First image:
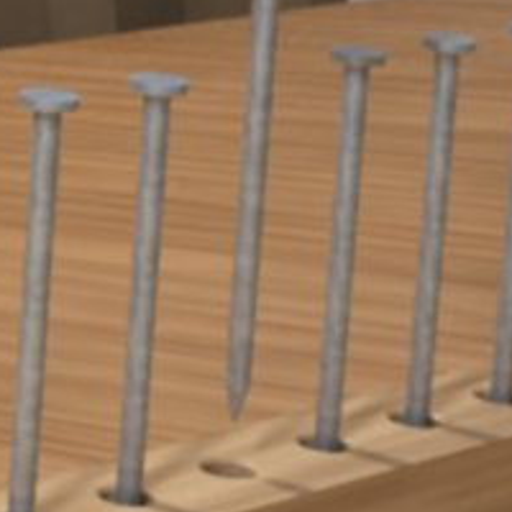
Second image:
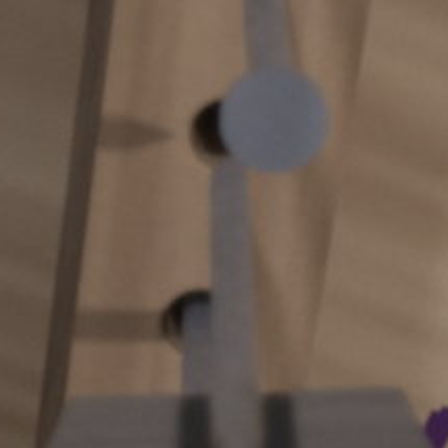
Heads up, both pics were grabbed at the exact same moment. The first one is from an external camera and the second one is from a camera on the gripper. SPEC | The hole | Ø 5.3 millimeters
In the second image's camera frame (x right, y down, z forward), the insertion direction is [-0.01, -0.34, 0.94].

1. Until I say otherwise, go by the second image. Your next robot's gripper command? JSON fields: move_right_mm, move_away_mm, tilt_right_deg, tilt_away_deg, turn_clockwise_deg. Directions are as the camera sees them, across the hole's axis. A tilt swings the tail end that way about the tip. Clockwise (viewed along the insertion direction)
{"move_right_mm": 0.0, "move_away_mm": 0.0, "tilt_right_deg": 0, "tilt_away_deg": 0, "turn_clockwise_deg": 0}
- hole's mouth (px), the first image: [230, 468]
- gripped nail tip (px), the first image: [234, 421]
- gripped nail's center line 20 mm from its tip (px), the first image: [249, 215]
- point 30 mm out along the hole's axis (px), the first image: [254, 158]
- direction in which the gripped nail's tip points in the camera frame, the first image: [-0.06, 0.99, 0.13]
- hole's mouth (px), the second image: [227, 137]
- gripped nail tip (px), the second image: [228, 160]
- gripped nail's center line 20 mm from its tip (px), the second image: [231, 276]
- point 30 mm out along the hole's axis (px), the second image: [232, 313]
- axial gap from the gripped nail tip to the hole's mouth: 0.0045 m
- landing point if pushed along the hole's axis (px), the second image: [227, 138]
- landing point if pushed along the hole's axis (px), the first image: [230, 468]
